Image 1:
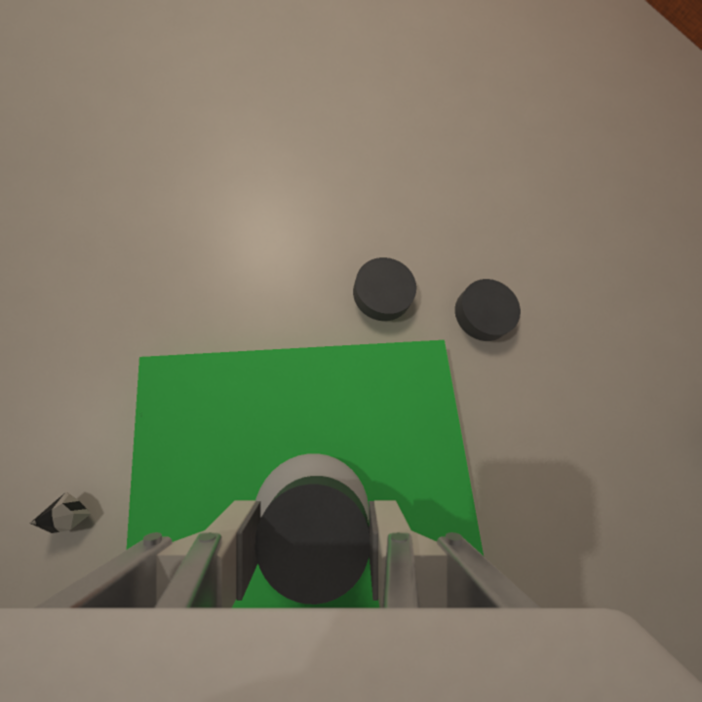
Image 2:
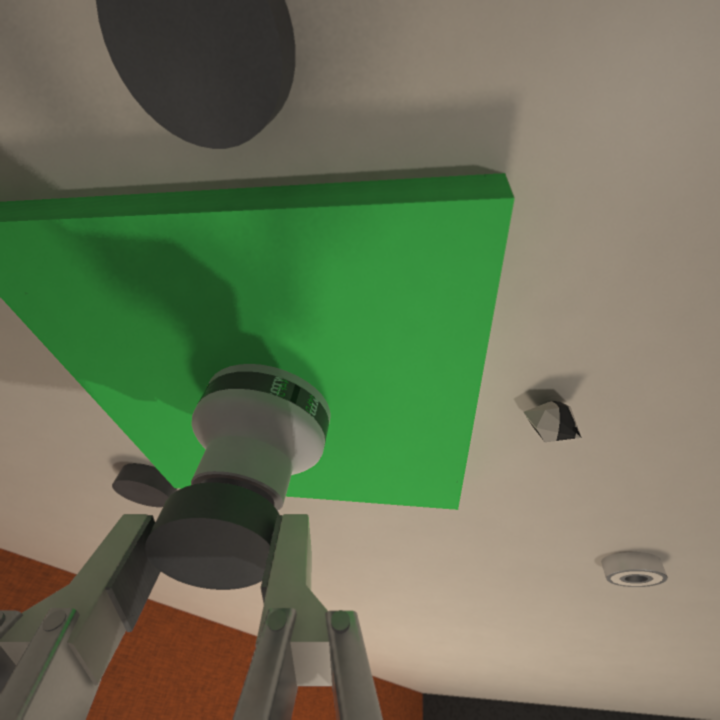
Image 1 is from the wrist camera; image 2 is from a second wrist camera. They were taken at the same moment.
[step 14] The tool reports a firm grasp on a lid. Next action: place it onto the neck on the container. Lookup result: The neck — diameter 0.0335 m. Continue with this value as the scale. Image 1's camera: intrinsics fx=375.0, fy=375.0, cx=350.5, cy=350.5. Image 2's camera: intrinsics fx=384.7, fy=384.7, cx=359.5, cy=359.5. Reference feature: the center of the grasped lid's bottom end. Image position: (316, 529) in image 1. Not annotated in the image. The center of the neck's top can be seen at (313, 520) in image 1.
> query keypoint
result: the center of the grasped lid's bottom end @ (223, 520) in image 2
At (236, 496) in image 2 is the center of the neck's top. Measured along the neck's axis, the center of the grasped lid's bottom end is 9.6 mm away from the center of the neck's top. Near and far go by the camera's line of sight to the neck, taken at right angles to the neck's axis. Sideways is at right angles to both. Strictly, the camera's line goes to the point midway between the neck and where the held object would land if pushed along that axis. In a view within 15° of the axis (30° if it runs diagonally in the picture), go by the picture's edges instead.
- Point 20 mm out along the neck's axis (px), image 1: (315, 527)
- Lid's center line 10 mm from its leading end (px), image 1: (313, 540)
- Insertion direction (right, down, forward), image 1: [-0.12, 0.30, 0.95]
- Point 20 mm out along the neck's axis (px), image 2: (215, 555)
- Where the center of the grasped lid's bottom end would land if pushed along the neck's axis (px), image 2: (233, 493)
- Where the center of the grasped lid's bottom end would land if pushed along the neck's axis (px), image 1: (315, 525)
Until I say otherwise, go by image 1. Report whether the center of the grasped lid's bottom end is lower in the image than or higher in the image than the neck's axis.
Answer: Lower
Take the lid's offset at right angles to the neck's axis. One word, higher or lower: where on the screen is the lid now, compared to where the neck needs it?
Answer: lower
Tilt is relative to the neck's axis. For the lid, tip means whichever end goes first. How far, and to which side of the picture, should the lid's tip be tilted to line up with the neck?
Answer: 7.4° to the left
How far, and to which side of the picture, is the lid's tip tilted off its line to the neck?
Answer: 7.4° to the right
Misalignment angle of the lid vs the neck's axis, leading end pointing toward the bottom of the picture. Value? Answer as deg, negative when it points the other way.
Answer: -12.5
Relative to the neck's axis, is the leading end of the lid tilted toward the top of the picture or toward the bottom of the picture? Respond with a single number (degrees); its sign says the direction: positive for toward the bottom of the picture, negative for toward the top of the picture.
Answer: -12.5
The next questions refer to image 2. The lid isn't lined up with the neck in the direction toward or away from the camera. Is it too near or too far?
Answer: Too near
